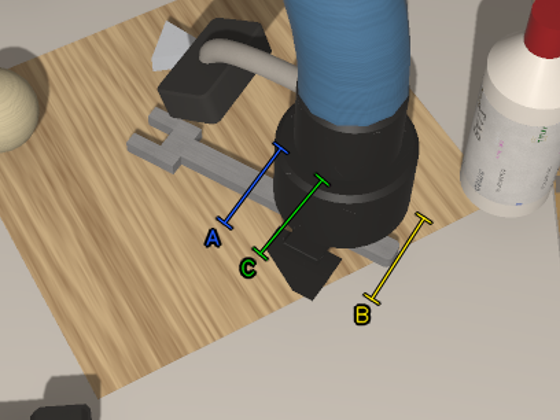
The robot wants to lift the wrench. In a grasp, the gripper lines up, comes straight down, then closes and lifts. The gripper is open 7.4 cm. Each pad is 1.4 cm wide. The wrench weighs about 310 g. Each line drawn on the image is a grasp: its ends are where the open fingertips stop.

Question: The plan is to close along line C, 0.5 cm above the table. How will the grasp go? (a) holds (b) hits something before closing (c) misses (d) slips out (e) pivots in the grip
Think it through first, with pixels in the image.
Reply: Open fingertips: [260, 253] and [322, 179]
Way in: clear.
The fingers overlap it by 0.5 cm from their tips.
Width at the pads: 1.6 cm
Once gripped, the pads press on it head-on.
Weight: about 310 g
Center of mass: [252, 184], 3.7 cm horizontally from the middle of where it's gripped
The pads can hold that.
Answer: a
